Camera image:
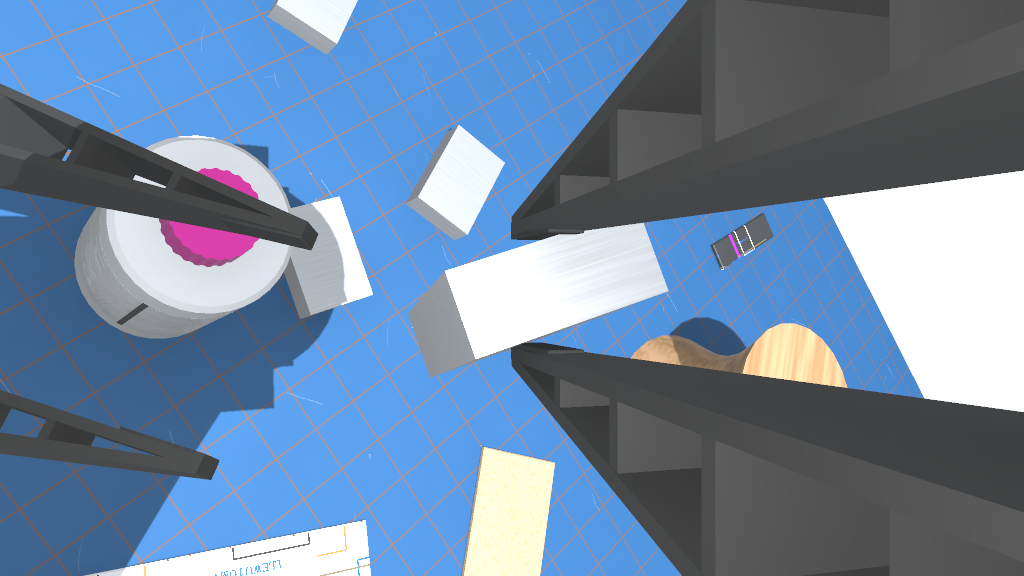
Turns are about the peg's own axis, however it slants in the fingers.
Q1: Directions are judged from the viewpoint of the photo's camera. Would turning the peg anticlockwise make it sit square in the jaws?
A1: No

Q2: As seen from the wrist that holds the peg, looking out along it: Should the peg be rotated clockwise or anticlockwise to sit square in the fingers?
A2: Clockwise
